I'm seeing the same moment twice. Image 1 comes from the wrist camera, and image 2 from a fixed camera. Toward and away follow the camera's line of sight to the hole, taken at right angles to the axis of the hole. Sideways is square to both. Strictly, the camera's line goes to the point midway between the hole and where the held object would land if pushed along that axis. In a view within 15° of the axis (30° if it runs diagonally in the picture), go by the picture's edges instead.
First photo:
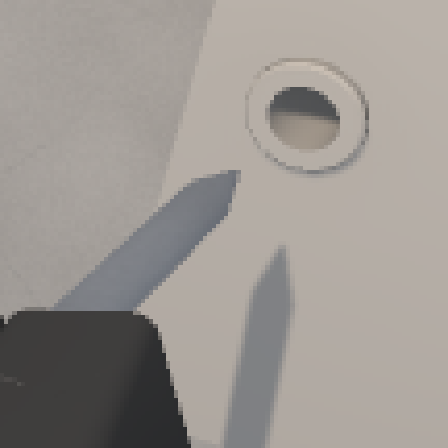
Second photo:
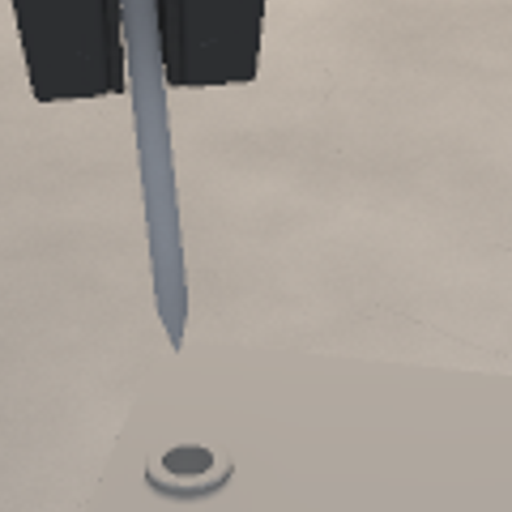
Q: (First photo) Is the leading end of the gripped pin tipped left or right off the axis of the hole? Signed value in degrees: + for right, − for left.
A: +5
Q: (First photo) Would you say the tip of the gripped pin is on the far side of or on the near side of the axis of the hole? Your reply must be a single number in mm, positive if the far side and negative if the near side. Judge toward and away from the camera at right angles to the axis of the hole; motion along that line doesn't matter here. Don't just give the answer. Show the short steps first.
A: The first photo: leading end at (236, 172), hole at (303, 119)
The second photo: leading end at (177, 349), hole at (188, 460)
Let g be the gap along the axis, d the offset away from the first photo's camera, and s the offset to the right in the first photo
s ≈ -2.0 mm
In the first photo it looks 7.0 mm out along the axis: 0.54 g + 0.84 d + 0.01 s = 7.0
In the second photo it looks 14.8 mm out along the axis: 0.8 g - 0.51 d - 0.32 s = 14.8
Solving: g = 16.3 mm, d = -2.1 mm
Answer: -2.1
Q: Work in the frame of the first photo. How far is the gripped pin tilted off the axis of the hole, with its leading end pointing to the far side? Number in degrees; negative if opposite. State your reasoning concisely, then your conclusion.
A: If it were straight, the gripped pin would be seen about 35° from end-on
It's seen about 33° from end-on
Its tail end leans 35 - 33 = 2° to the near side, so its leading end points to the far side
Answer: +2
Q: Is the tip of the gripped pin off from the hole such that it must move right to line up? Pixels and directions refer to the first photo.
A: yes
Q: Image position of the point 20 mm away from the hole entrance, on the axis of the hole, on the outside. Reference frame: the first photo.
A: (228, 221)
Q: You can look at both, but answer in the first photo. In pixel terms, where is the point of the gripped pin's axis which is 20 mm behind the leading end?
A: (128, 275)
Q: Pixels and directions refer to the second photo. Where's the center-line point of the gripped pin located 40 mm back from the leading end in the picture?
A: (145, 65)
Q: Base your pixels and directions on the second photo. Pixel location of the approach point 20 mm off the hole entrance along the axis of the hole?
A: (181, 338)
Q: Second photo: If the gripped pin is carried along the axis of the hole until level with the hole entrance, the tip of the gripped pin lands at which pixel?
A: (183, 448)
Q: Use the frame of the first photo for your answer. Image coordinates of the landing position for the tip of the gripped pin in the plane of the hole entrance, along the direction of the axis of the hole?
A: (297, 92)
